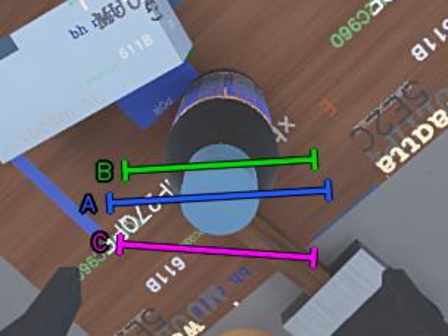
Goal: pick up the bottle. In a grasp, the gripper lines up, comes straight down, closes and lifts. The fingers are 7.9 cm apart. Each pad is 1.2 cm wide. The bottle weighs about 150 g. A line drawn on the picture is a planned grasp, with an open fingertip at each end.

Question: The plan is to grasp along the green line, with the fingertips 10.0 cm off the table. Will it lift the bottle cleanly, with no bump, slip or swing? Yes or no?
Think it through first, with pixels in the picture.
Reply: Open fingertips: [125, 170] and [314, 159]
Way in: clear.
The fingers overlap it by 3.6 cm from their tips.
Width at the pads: 4.3 cm
Once gripped, the pads press on it about 30° from head-on.
Weight: about 150 g
Center of mass: [222, 137], 0.0 cm horizontally from the middle of where it's gripped
The pads can hold that.
Answer: Yes
